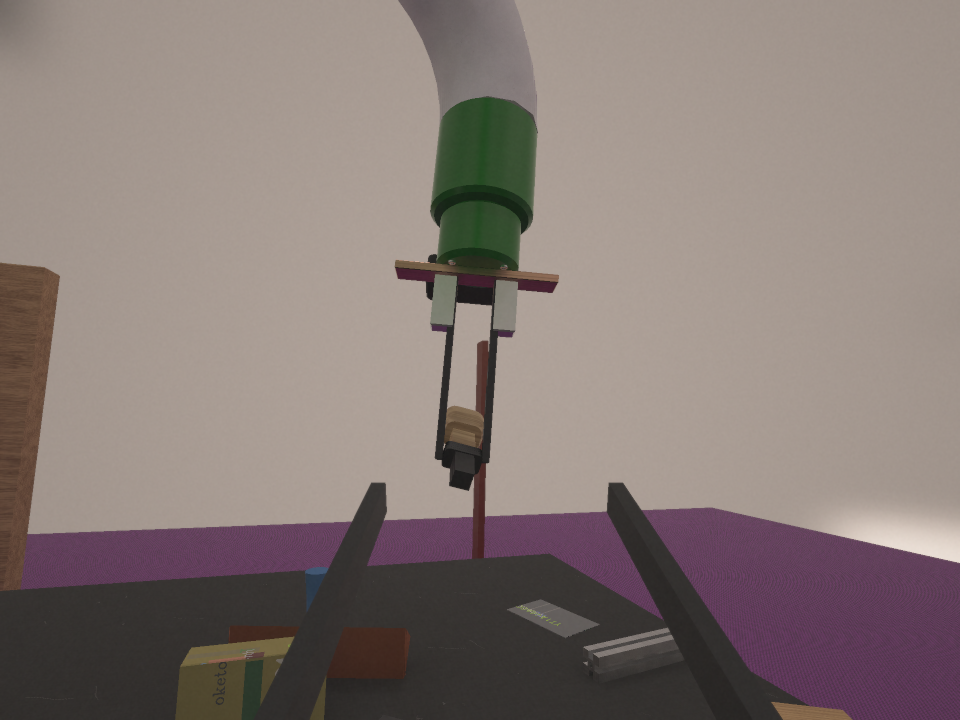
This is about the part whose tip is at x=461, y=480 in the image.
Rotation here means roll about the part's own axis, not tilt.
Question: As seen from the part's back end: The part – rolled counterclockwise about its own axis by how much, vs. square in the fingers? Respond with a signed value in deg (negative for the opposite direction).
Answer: +12
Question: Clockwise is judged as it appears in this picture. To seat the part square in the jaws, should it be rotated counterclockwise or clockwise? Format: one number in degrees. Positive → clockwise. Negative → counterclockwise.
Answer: -12
